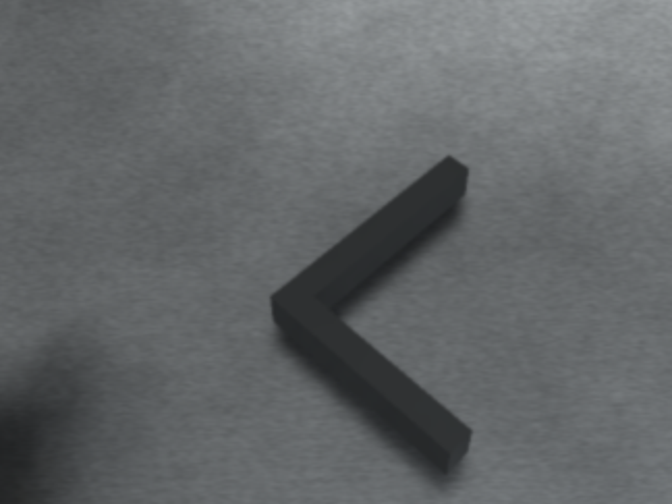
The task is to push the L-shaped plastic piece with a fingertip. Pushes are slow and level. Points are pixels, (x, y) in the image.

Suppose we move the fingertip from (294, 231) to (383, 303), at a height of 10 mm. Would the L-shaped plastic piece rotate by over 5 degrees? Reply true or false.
false
